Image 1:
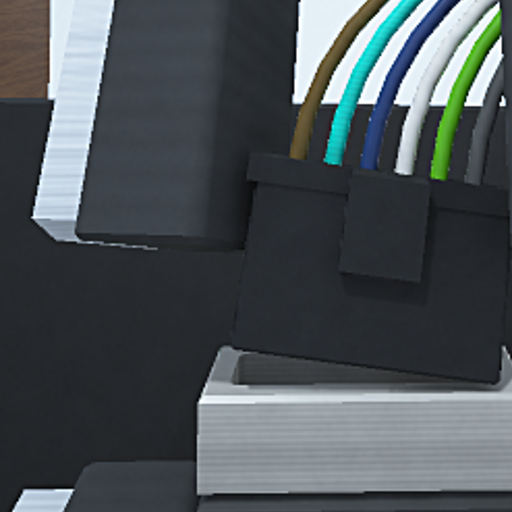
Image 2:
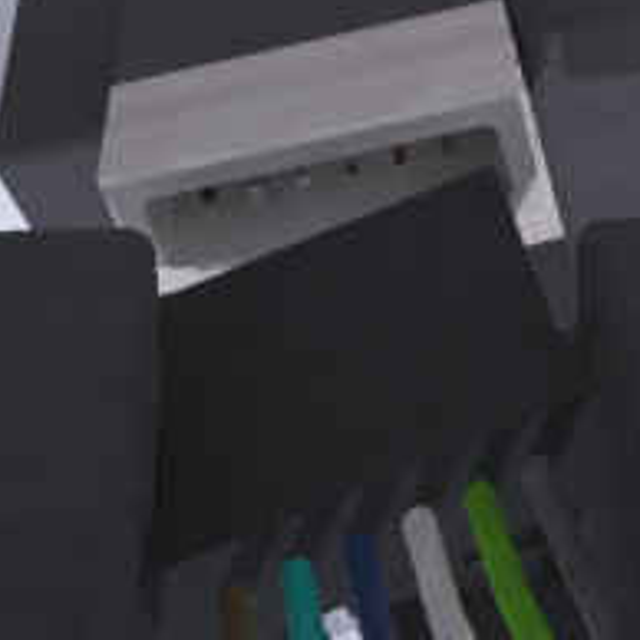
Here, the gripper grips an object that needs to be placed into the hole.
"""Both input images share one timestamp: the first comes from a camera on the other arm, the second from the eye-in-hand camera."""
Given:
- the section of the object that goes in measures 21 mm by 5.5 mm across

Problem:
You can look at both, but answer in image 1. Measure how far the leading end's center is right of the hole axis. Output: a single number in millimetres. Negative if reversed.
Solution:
-0.1

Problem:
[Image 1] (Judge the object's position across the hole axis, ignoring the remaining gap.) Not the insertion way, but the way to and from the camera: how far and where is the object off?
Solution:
2.8 mm too close to the camera

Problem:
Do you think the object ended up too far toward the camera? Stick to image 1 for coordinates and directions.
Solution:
Yes

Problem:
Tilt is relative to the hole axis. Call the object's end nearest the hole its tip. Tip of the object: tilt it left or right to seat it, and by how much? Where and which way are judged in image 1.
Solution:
Right by 8°

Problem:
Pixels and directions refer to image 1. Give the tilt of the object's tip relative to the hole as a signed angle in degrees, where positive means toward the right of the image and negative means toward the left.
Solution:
-8°

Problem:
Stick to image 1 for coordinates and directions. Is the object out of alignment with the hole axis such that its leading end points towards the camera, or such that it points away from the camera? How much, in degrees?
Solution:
towards, 7°

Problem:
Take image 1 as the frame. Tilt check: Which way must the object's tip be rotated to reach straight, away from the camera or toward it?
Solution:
The tip must be rotated 7° away from the camera.

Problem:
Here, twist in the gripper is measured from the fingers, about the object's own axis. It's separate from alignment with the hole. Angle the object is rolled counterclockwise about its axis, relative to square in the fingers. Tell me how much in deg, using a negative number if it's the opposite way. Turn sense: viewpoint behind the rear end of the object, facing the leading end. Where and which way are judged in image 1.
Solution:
+17

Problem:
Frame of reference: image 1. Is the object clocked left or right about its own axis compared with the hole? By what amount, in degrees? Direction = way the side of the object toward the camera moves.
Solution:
right, 2°
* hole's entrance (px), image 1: (364, 367)
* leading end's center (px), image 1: (362, 357)
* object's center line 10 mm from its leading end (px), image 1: (379, 225)
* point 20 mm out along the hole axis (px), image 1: (362, 121)
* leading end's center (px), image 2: (338, 263)
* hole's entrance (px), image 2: (328, 199)
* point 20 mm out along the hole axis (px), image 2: (348, 638)
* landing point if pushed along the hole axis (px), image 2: (337, 232)
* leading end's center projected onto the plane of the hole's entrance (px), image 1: (362, 382)

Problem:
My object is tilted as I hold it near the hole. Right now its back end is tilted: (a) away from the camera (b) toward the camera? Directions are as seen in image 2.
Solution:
b
